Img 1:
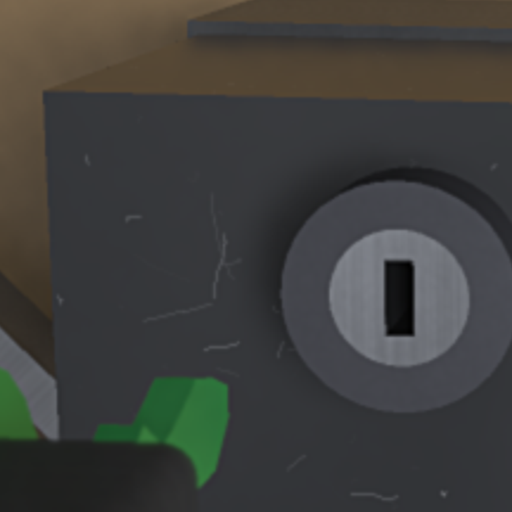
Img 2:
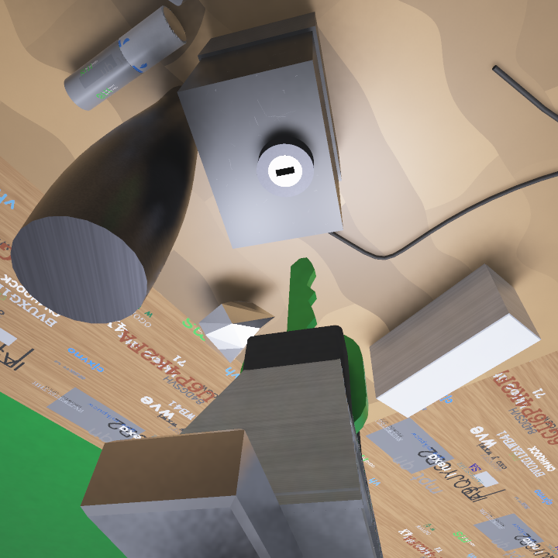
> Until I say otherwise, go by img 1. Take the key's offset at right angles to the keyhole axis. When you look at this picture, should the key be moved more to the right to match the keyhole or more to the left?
left

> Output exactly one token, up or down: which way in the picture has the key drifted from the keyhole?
up

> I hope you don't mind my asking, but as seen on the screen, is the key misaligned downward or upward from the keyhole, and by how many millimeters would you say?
Upward, 8.0 mm

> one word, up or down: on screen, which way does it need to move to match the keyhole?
down
